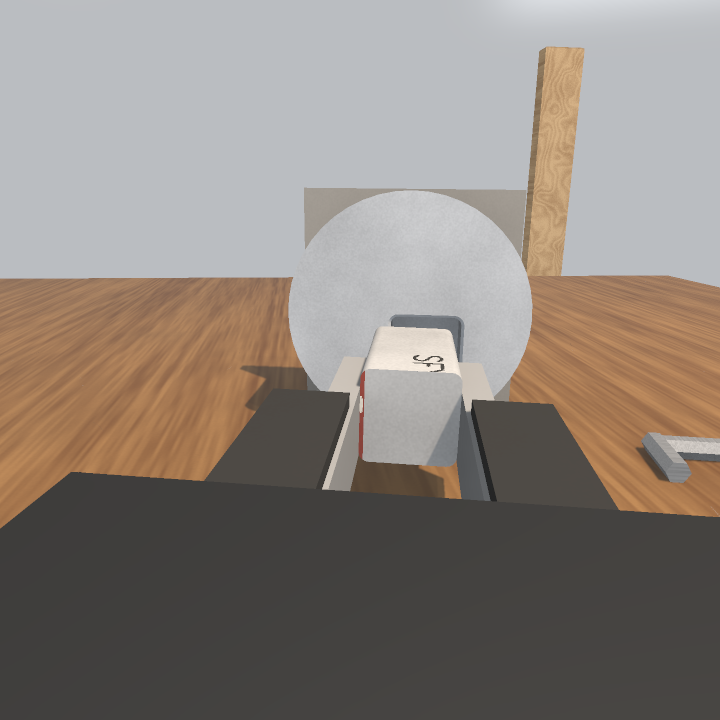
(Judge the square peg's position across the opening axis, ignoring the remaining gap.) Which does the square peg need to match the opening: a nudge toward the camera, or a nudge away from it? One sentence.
It needs a nudge away from the camera.
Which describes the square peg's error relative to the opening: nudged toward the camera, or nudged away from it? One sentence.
It's nudged toward the camera.
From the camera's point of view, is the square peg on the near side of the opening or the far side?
The near side.
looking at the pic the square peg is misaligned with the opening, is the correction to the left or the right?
to the right
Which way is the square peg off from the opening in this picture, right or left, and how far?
Left, 4 mm
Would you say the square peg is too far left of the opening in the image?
Yes
